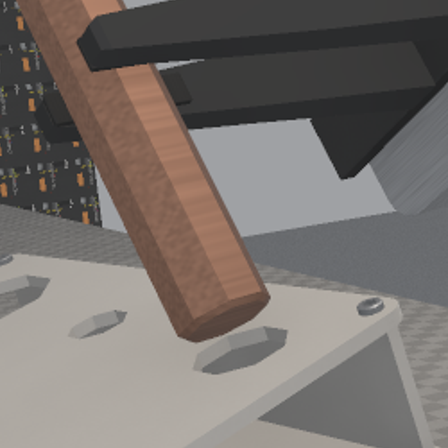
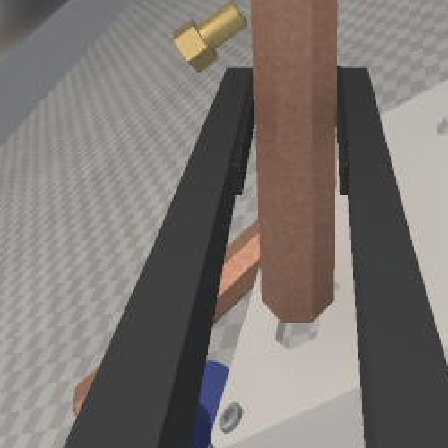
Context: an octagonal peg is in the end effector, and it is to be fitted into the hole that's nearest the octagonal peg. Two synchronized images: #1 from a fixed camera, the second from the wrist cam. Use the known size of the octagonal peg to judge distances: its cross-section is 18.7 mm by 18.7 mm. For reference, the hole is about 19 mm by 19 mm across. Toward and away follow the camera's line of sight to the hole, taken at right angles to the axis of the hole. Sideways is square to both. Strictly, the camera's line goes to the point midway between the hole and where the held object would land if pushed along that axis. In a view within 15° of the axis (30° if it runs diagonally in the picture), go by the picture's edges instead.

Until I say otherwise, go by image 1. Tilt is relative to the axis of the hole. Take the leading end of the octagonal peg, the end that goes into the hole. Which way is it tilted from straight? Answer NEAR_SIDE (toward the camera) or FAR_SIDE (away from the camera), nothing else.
NEAR_SIDE
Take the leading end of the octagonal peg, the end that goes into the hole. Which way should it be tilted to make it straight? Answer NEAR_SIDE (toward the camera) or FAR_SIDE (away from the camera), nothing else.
FAR_SIDE
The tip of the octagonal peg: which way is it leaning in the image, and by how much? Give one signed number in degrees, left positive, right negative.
-6.5°
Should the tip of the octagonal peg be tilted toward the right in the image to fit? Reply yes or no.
no
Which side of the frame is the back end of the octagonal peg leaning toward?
Left
